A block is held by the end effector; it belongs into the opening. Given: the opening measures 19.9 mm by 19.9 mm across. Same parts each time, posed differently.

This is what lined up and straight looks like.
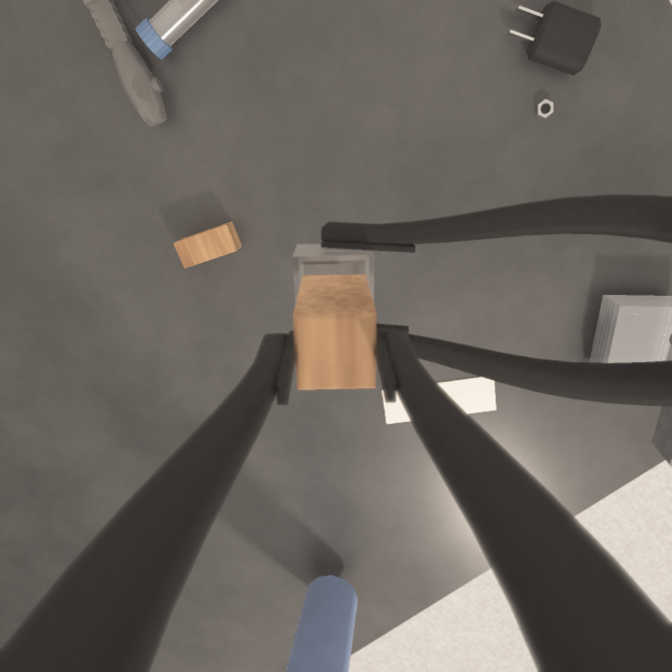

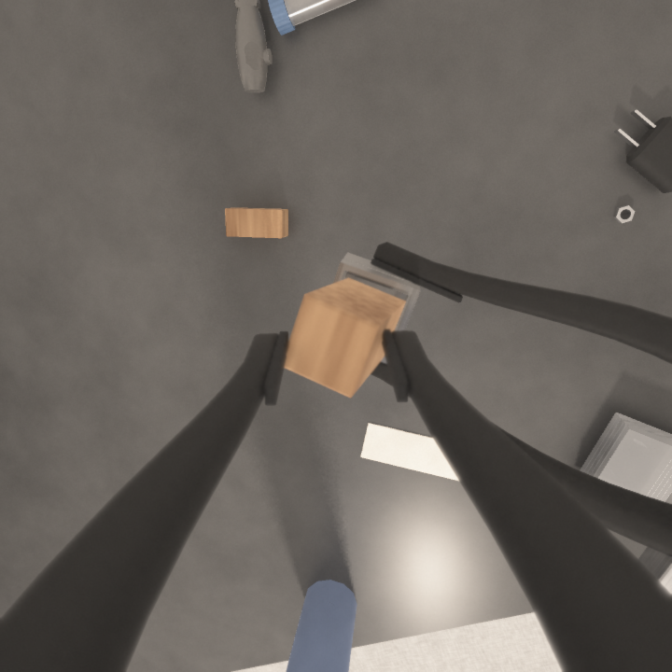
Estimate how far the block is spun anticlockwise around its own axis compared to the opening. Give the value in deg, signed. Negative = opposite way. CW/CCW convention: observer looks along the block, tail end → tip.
-1
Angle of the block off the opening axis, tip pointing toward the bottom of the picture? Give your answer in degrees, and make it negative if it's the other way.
4
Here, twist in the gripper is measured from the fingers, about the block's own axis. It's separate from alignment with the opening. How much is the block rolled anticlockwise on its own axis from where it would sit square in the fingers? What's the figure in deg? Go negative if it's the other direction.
-21
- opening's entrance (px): [366, 315]
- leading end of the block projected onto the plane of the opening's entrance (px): [367, 314]
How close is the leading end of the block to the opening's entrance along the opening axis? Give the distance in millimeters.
Hard to tell when looking along the axis: roughly 0 to 12 mm. A look from the side would settle it.

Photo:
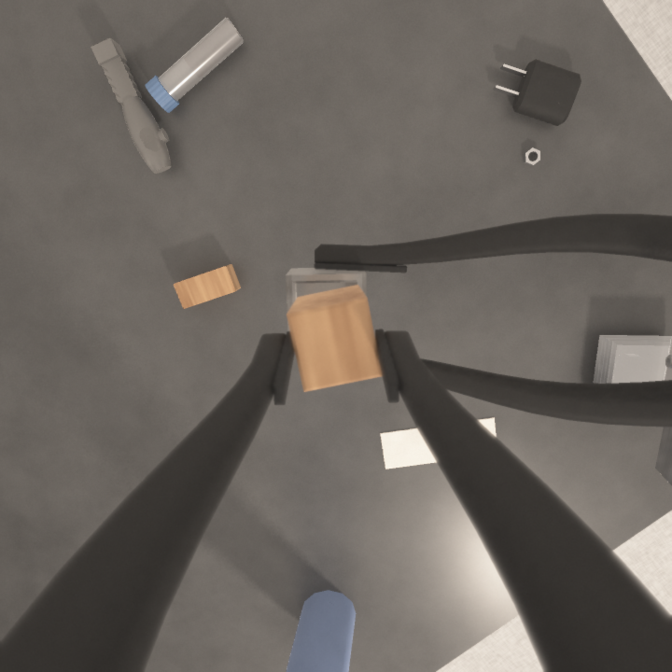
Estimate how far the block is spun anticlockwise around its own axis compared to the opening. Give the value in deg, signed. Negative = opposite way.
10
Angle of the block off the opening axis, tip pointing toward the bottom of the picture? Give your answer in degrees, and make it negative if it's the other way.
3
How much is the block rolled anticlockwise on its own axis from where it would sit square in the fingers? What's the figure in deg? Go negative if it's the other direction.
10
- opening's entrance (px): [326, 314]
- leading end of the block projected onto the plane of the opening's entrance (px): [333, 314]
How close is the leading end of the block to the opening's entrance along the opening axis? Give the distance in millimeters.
Hard to tell when looking along the axis: roughly 1 to 18 mm. A look from the side would settle it.

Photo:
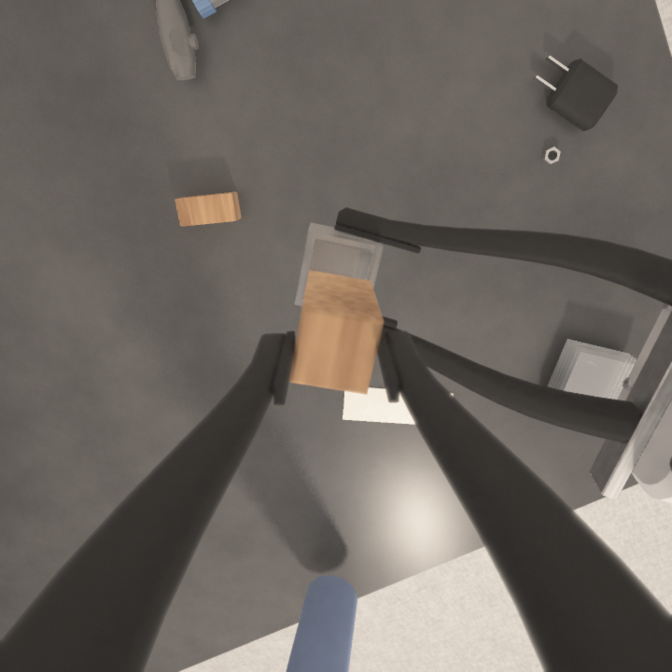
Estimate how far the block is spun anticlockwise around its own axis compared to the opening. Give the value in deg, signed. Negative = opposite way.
1
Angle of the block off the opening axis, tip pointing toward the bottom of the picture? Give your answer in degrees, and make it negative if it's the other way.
0
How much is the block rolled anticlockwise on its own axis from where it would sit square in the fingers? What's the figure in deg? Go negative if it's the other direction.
-12
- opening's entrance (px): [338, 276]
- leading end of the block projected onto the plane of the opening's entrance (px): [334, 286]
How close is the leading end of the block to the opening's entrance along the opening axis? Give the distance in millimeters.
Hard to tell when looking along the axis: roughly 13 to 30 mm. A look from the side would settle it.

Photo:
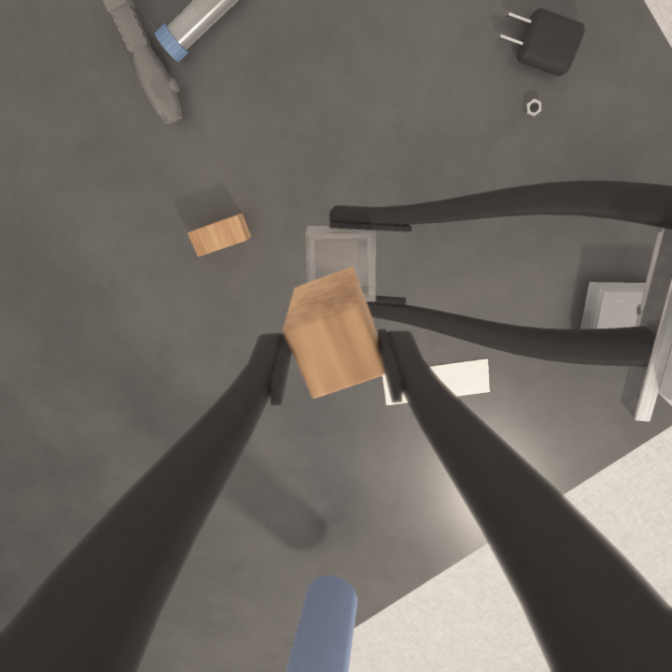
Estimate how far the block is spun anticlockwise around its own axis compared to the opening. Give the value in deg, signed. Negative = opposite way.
19
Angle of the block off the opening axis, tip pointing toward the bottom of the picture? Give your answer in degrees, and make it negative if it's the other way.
0
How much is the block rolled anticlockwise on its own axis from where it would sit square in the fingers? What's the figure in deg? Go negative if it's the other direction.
19
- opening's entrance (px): [341, 268]
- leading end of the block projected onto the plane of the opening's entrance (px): [334, 276]
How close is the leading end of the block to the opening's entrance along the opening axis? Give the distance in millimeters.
Hard to tell when looking along the axis: roughly 27 to 47 mm. A look from the side would settle it.

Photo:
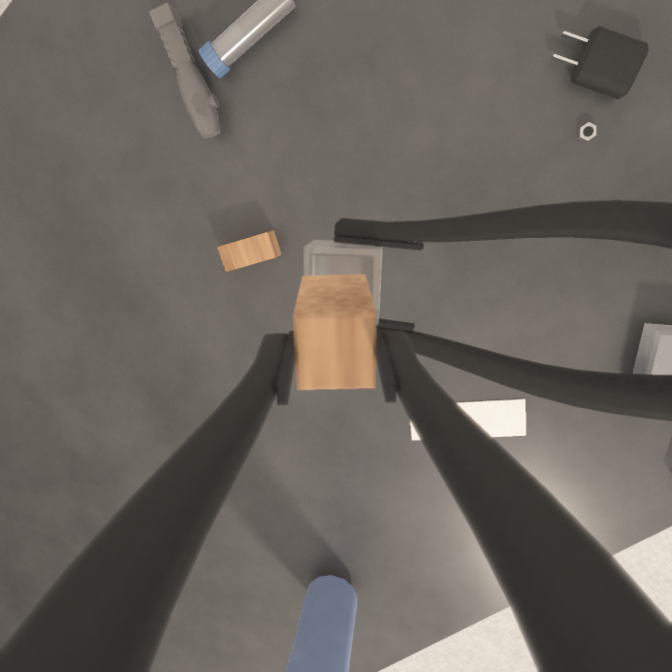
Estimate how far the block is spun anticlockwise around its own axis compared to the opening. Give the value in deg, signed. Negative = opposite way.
2
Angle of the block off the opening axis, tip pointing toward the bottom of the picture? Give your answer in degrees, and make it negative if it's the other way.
-3
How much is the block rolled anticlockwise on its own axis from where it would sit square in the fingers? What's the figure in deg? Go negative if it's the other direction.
0
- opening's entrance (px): [341, 286]
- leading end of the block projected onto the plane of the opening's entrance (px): [340, 291]
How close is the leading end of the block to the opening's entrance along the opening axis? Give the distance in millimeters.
Hard to tell when looking along the axis: roughly 10 to 28 mm. A look from the side would settle it.

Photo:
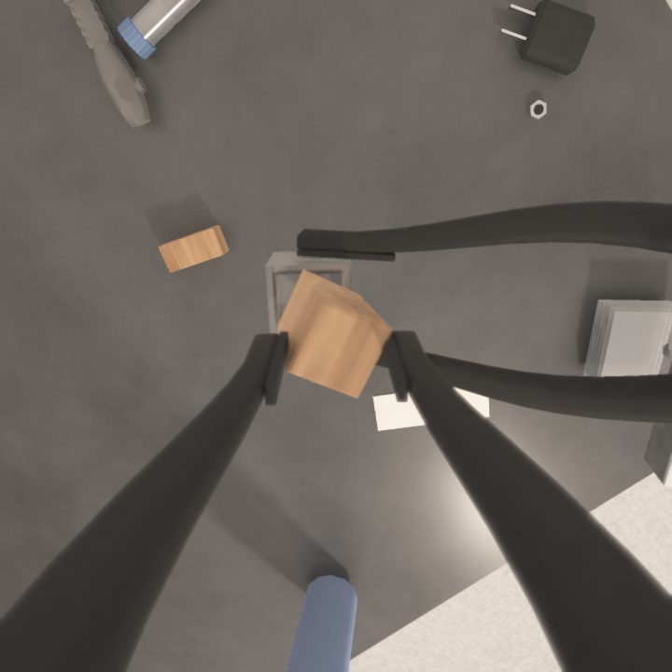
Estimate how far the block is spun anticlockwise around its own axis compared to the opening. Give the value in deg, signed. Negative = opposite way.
-27
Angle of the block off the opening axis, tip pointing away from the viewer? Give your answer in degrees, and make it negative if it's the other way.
4
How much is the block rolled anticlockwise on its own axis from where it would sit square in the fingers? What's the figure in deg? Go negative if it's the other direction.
-27
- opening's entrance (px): [310, 306]
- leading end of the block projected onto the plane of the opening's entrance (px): [318, 306]
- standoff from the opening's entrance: 2.5 mm

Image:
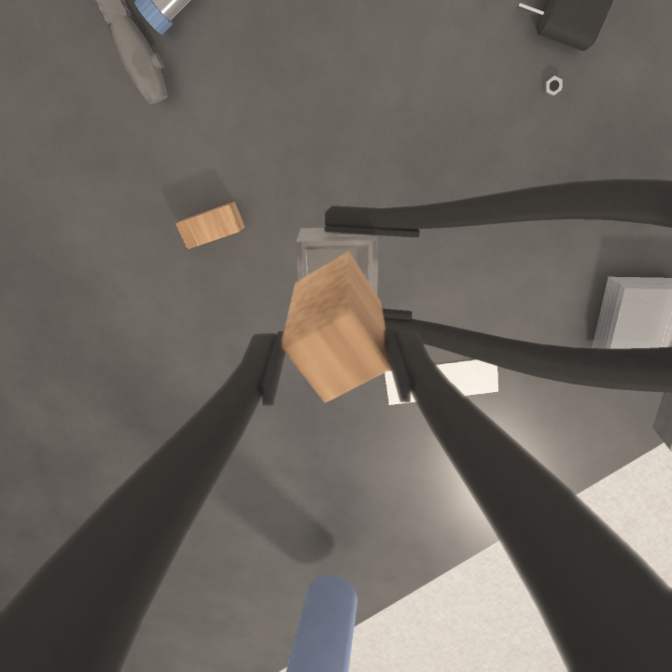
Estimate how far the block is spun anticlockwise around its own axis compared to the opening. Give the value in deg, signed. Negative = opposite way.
31
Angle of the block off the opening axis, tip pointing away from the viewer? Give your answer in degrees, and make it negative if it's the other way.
-6
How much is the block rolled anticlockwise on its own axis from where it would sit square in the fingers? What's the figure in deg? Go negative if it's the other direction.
31
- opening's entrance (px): [337, 280]
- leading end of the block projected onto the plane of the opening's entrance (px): [338, 280]
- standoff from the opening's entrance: 11.9 mm
